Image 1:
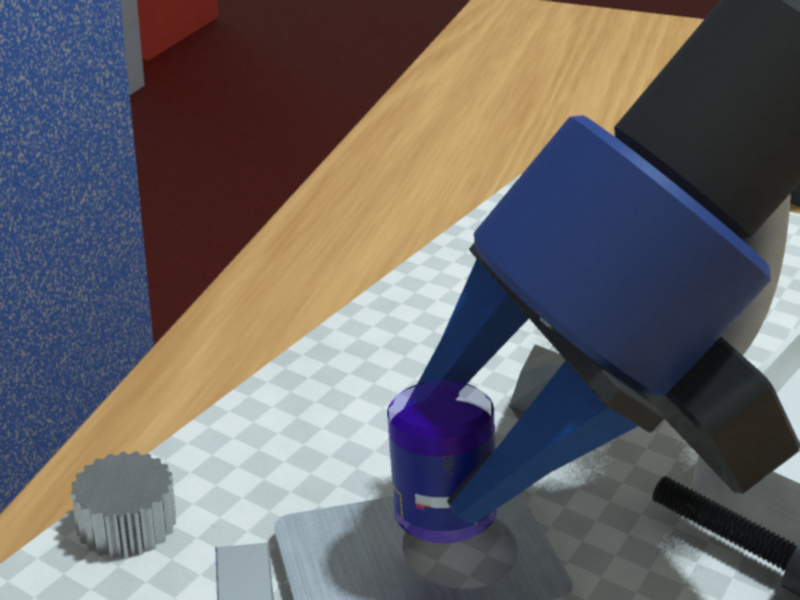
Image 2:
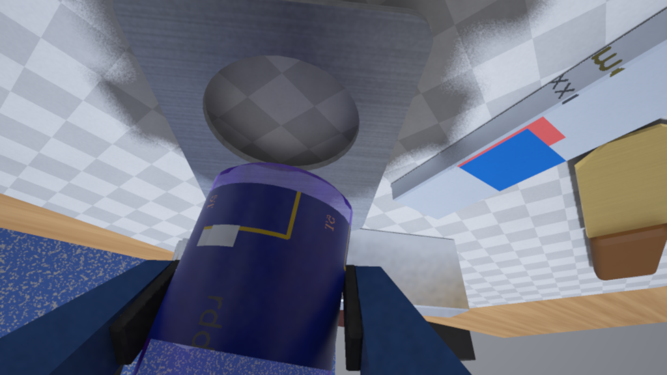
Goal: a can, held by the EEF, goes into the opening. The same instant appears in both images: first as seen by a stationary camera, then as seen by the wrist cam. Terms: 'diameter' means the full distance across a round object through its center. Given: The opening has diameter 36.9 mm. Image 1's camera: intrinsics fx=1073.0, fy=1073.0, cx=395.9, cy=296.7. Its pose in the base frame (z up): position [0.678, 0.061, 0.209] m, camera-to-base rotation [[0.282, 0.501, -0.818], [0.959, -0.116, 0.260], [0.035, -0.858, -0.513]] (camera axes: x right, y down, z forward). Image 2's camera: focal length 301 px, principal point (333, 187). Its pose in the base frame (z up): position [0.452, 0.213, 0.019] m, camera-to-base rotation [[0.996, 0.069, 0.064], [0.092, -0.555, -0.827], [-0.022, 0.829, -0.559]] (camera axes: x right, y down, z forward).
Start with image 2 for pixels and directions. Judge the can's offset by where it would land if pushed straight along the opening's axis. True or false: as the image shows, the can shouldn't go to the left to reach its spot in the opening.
False
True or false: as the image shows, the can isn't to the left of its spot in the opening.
True
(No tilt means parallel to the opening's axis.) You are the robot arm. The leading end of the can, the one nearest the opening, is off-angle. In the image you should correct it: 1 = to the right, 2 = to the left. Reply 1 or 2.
2
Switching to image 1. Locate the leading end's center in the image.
(445, 515)
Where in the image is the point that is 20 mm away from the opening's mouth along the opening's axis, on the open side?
(464, 497)
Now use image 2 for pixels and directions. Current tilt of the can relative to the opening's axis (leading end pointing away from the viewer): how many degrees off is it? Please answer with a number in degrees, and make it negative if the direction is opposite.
-5
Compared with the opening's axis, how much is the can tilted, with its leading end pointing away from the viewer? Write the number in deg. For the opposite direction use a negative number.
-5
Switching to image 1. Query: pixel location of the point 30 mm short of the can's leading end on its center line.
(441, 432)
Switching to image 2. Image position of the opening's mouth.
(283, 125)
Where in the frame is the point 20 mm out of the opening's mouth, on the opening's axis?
(271, 195)
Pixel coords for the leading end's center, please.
(286, 197)
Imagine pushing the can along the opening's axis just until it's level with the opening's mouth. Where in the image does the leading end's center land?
(292, 144)
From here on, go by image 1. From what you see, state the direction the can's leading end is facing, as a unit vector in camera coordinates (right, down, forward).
[0.06, 0.90, 0.42]
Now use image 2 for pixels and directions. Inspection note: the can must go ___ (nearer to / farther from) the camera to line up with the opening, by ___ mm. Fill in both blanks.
Nearer to, 6 mm
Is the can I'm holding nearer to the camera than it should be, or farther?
It's farther than it should be.
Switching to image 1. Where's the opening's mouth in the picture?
(460, 545)
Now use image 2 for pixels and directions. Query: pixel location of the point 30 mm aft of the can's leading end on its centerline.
(246, 342)
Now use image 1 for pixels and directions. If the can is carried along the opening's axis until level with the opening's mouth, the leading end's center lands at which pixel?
(442, 554)
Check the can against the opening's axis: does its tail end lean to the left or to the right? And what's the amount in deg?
Left, 6 degrees
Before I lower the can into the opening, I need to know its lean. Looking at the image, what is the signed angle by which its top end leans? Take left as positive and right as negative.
6°
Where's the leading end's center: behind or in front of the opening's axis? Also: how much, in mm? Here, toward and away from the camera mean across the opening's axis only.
In front, 5 mm
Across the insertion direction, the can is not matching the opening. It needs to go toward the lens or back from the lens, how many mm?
Back from the lens, 5 mm.
